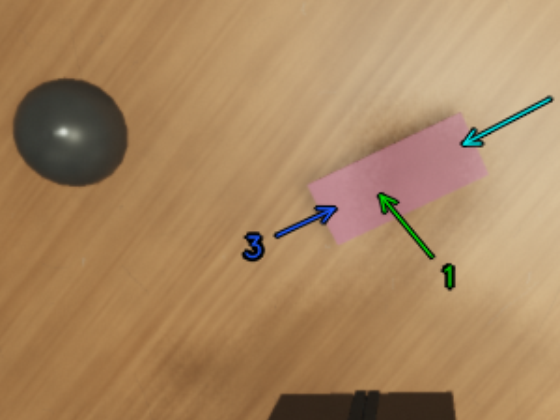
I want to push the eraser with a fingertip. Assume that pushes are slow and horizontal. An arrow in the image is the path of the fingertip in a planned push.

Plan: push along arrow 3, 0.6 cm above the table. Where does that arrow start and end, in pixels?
From [277, 235] to [333, 208]

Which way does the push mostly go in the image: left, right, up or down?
right

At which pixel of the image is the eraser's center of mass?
[398, 178]

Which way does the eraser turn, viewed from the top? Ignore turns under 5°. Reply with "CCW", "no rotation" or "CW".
no rotation
